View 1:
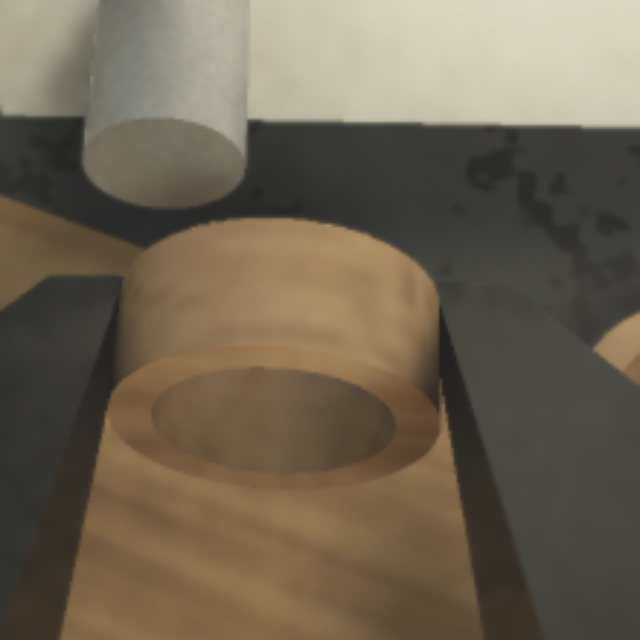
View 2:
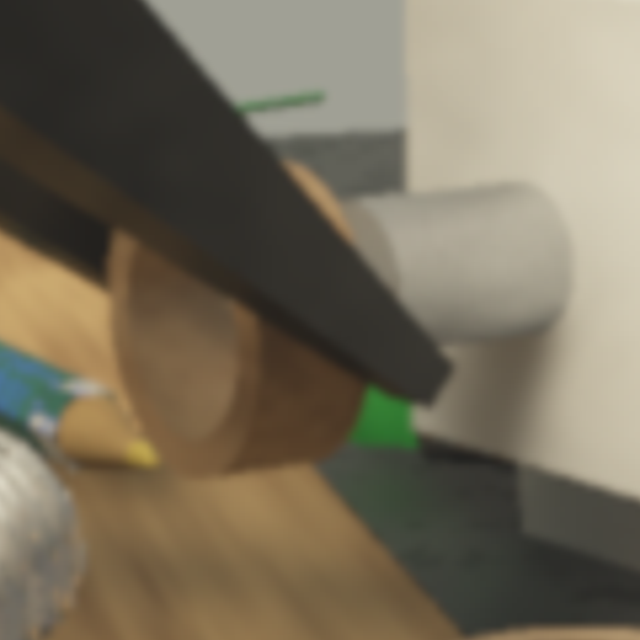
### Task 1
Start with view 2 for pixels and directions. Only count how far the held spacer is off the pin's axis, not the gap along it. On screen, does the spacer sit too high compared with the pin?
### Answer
No
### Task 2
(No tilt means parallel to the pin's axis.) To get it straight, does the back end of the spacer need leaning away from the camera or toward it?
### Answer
Toward the camera
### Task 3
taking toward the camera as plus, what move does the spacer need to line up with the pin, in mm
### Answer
-11 mm
